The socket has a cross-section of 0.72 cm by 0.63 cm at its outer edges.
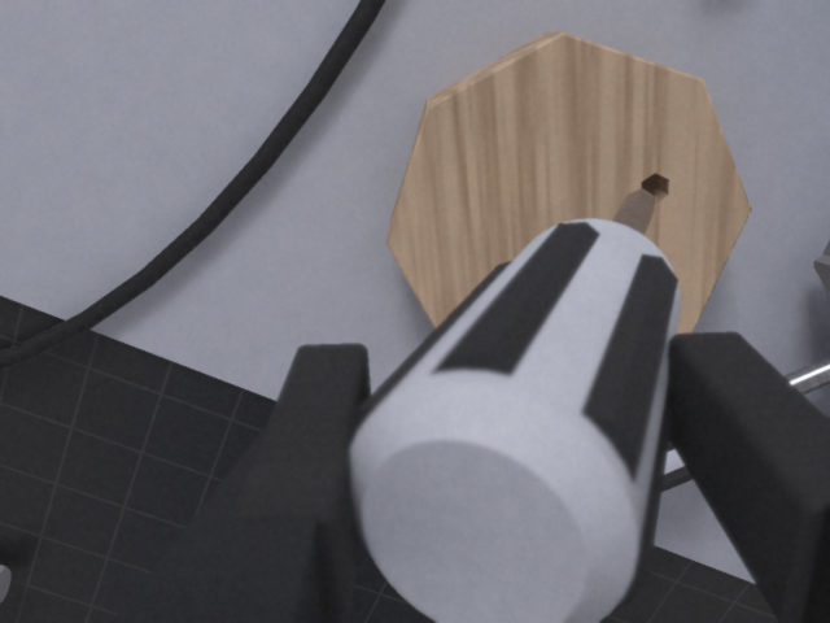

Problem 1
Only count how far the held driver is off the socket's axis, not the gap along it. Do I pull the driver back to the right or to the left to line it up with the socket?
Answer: right
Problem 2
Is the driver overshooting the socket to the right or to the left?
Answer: left
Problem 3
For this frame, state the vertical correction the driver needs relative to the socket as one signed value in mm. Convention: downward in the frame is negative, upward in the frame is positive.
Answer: +0.8 mm
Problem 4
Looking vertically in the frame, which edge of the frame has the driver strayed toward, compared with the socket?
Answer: The bottom edge
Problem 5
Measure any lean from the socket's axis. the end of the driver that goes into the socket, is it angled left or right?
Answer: right
